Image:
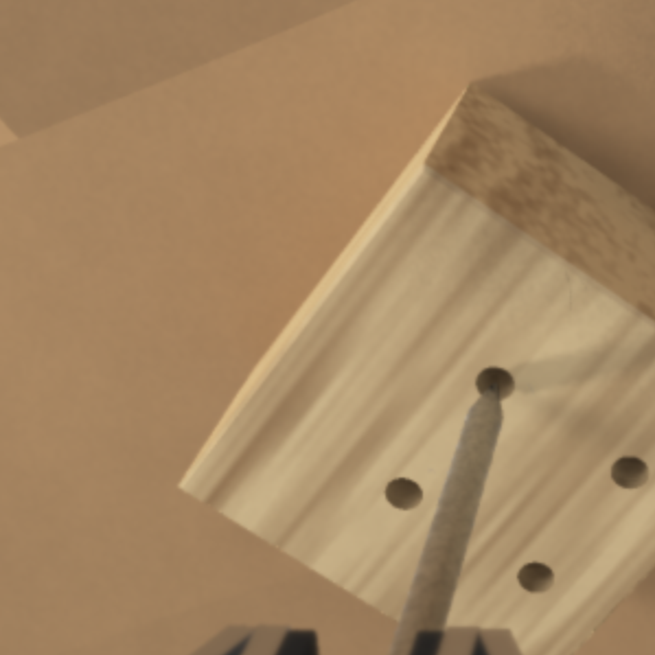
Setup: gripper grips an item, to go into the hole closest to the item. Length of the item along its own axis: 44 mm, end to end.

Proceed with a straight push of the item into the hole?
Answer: Yes. It's lined up and straight, so push it straight in.
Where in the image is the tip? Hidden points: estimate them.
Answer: (495, 385)
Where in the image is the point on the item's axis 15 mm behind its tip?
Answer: (451, 527)
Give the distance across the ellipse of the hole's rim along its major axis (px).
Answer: 40
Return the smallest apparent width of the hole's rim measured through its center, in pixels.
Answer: 34
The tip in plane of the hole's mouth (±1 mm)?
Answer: yes
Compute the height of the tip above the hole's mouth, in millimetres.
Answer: 0
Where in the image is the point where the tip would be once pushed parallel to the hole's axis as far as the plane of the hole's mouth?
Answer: (495, 383)
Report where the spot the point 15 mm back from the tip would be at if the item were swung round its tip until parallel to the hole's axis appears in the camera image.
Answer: (449, 527)
